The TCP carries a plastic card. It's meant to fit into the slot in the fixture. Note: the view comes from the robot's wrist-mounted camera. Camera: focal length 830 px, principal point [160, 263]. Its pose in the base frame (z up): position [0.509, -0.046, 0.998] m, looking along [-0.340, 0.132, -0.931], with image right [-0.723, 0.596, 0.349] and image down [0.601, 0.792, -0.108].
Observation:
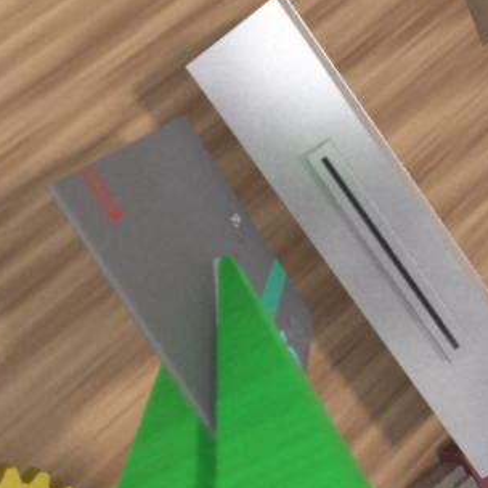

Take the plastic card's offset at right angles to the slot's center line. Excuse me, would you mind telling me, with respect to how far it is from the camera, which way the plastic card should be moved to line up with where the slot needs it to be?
Farther from the camera

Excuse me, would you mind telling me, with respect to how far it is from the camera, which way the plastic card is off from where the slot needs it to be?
Too near the camera

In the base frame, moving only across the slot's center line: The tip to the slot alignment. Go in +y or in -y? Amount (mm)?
+y, 26.5 mm

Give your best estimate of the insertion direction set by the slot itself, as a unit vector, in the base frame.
[-0.64, 0.00, -0.77]

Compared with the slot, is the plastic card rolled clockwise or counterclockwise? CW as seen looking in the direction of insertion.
Clockwise

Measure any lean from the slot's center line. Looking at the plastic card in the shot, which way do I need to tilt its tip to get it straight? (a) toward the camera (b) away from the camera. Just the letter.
a

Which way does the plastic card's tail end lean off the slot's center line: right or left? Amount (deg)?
Left, 1 deg

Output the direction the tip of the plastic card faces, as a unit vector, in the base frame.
[-0.64, 0.04, -0.77]
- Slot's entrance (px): [391, 254]
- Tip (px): [248, 218]
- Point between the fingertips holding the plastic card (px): [218, 270]
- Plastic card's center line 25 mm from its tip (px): [233, 246]
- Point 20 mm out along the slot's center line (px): [398, 283]
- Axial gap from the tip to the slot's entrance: 7.6 mm
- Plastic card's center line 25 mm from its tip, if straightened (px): [236, 250]
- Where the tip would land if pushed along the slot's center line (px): [251, 210]
